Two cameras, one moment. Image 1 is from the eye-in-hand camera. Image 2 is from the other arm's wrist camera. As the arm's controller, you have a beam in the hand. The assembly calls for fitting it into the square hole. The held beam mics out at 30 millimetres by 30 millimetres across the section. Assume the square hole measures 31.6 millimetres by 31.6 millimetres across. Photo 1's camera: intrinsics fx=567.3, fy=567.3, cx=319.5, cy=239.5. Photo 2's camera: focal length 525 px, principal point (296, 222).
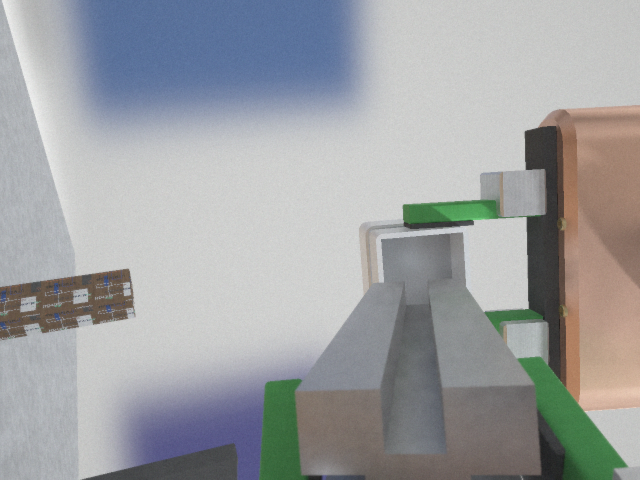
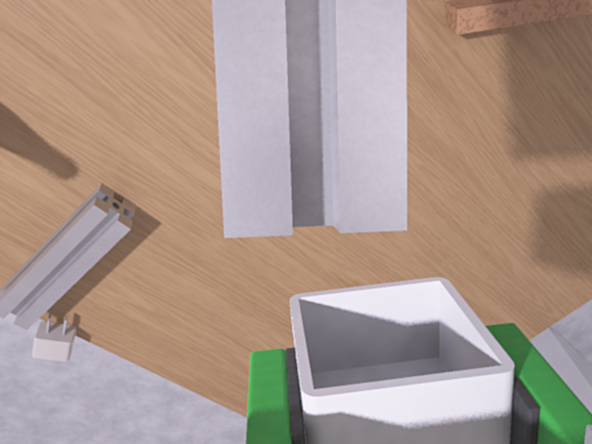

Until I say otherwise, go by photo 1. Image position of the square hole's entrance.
(424, 276)
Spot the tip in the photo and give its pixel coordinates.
(418, 323)
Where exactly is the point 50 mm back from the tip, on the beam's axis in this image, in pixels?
(419, 357)
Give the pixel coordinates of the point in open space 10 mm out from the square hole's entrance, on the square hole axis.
(430, 280)
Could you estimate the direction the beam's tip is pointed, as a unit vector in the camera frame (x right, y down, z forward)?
[0.17, -0.04, 0.98]
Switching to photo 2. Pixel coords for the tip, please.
(308, 221)
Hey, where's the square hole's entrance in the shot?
(386, 326)
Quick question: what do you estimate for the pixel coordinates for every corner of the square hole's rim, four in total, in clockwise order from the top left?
(298, 298), (439, 280), (502, 365), (313, 389)
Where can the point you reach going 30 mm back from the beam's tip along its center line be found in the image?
(303, 59)
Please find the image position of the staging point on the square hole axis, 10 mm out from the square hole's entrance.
(384, 280)
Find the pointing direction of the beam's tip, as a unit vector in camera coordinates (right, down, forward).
[0.03, 0.99, 0.14]
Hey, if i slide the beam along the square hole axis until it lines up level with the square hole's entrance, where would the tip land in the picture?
(317, 315)
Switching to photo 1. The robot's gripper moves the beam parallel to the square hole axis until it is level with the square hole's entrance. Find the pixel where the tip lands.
(407, 310)
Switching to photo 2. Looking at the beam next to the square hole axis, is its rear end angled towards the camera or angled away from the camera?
Away
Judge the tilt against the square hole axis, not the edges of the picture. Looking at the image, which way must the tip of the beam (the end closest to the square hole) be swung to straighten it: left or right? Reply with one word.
right
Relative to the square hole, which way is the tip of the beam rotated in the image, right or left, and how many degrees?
Left, 3 degrees
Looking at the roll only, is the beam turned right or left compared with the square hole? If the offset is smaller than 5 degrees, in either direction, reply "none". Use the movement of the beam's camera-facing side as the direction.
none
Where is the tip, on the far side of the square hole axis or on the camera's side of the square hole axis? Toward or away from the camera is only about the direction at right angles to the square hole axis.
Far side
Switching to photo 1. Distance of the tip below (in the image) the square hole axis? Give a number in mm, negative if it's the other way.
13.1
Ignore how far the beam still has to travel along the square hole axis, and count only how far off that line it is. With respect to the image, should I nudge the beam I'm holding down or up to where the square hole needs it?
up
